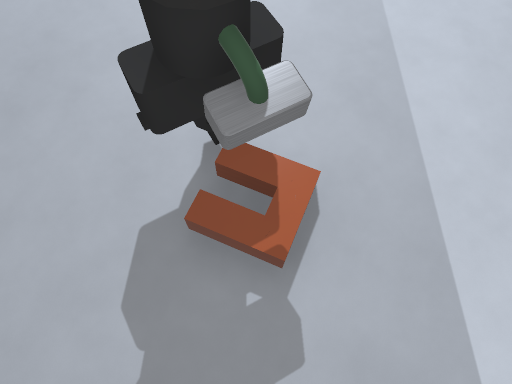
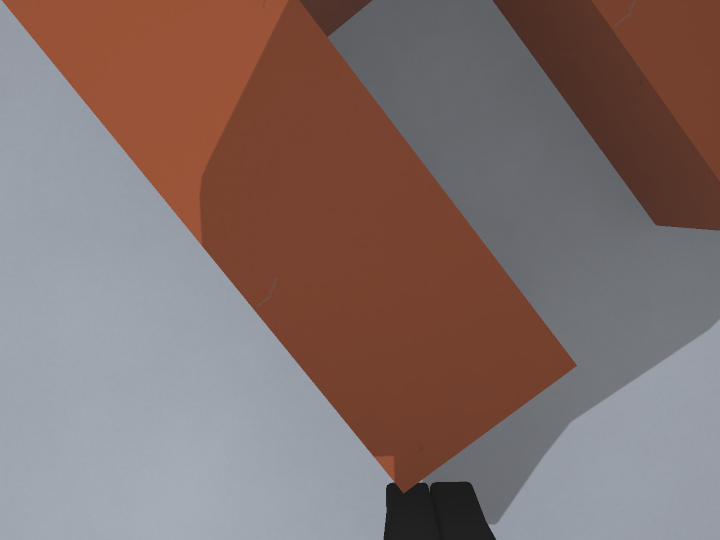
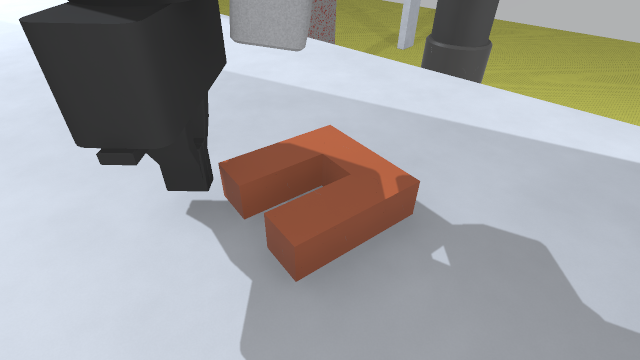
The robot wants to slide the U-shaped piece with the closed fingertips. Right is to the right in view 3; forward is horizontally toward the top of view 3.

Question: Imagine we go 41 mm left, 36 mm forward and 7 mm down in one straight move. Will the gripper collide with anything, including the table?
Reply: No.
